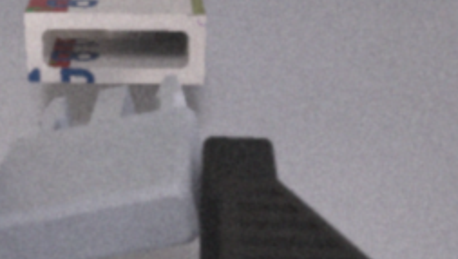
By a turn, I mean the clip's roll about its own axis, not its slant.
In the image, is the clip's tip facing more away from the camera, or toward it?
Away
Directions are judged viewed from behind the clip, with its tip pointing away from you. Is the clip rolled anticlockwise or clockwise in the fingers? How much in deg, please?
14° anticlockwise
